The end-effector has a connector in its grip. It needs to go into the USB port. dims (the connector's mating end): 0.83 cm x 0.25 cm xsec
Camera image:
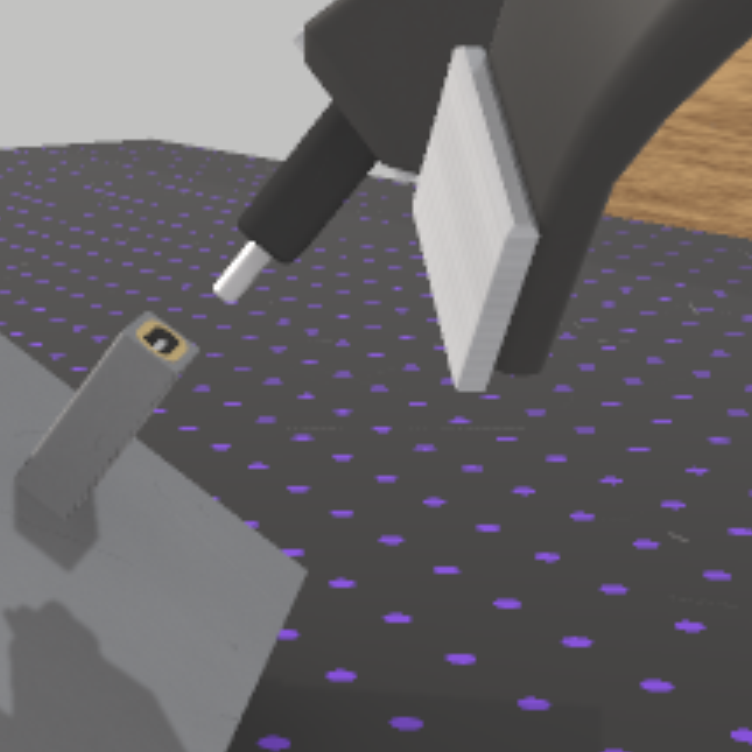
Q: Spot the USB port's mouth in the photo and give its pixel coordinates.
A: (162, 340)
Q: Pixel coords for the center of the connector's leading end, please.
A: (227, 290)
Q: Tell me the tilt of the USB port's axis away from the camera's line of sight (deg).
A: 74°
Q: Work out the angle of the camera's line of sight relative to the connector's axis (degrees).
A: 75°
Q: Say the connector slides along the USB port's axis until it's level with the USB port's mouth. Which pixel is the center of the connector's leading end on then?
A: (161, 378)
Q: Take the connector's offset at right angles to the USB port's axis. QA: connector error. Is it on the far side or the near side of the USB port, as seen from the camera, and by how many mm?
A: Near side, 11.5 mm
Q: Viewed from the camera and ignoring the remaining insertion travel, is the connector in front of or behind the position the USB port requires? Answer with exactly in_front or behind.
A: in_front
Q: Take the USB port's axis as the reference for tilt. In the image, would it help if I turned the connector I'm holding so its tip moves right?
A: Yes
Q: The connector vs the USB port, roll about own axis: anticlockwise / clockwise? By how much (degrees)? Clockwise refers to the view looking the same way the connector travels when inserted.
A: 0°
